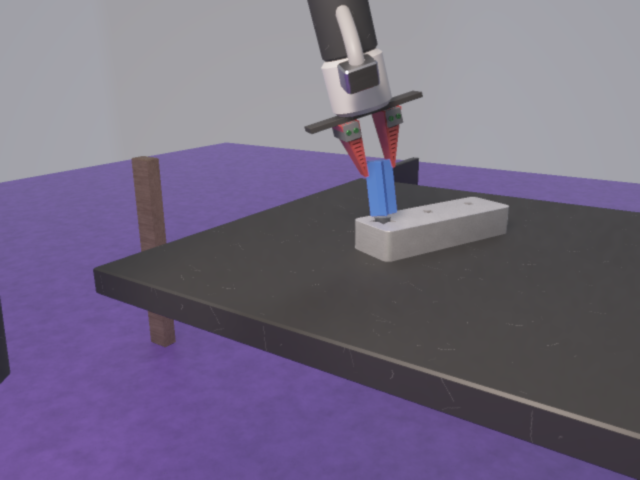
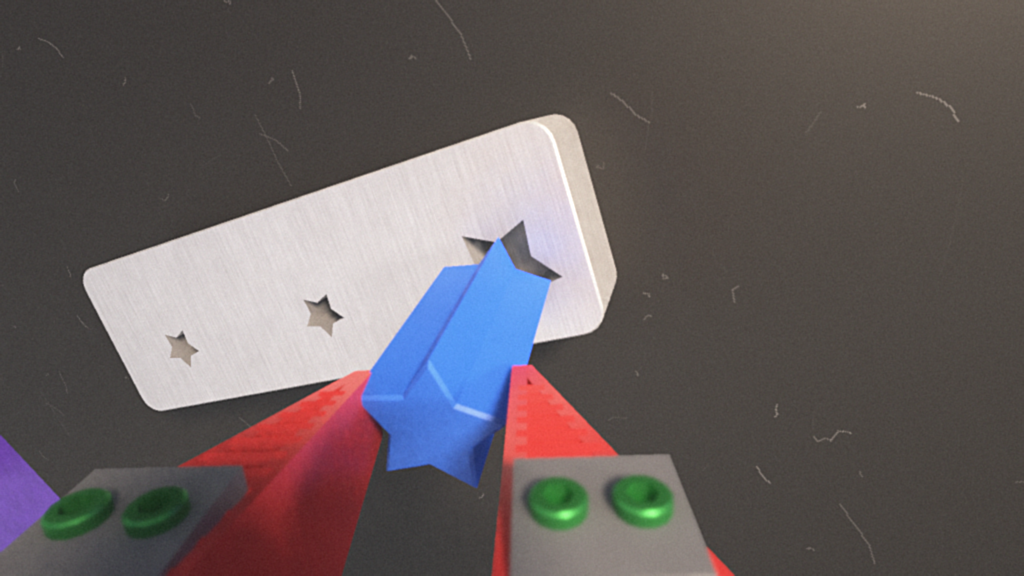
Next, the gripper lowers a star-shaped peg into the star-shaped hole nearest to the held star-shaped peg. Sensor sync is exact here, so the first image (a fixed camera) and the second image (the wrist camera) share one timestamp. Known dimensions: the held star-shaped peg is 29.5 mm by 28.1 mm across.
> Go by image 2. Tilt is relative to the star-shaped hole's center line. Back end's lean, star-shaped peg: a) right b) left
a
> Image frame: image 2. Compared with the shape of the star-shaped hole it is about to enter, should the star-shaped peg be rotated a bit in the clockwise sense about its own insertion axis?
Yes
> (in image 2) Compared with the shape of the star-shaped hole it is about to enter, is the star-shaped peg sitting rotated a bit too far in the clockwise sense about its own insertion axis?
No
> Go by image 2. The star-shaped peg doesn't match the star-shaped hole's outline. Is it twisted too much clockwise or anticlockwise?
anticlockwise
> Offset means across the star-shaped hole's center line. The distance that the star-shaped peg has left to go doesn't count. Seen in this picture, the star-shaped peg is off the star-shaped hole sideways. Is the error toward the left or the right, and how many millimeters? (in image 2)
Toward the left, 1 mm
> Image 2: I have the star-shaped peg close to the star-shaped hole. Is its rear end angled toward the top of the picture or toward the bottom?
Bottom
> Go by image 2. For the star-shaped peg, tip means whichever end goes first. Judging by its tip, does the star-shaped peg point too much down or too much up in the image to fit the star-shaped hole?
up
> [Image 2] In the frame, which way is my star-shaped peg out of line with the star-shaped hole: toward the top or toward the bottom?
bottom
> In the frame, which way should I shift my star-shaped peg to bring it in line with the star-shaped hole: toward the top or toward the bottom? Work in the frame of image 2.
top
